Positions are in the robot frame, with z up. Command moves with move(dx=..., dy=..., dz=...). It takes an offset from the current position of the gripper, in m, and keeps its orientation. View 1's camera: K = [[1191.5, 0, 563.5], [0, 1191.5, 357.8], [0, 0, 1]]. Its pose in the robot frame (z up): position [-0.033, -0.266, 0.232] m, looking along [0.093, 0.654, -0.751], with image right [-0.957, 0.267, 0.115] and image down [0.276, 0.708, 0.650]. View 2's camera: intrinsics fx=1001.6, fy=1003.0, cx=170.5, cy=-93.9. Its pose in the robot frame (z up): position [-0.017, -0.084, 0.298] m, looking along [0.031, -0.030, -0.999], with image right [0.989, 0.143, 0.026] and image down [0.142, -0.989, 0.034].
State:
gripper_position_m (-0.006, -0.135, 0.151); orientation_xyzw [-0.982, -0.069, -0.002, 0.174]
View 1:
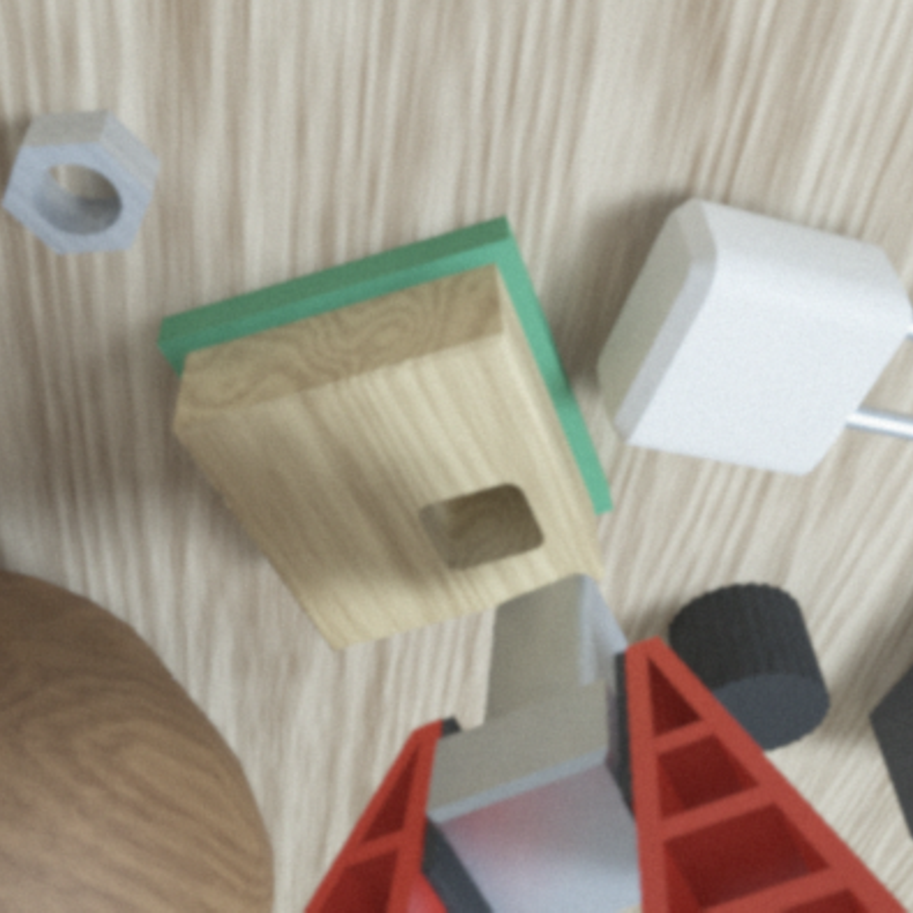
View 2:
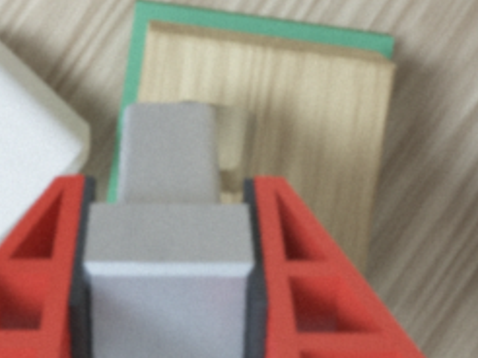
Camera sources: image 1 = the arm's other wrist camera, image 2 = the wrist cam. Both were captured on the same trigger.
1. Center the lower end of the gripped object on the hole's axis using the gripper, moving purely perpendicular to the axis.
move(dx=0.009, dy=-0.005, dz=0.000)
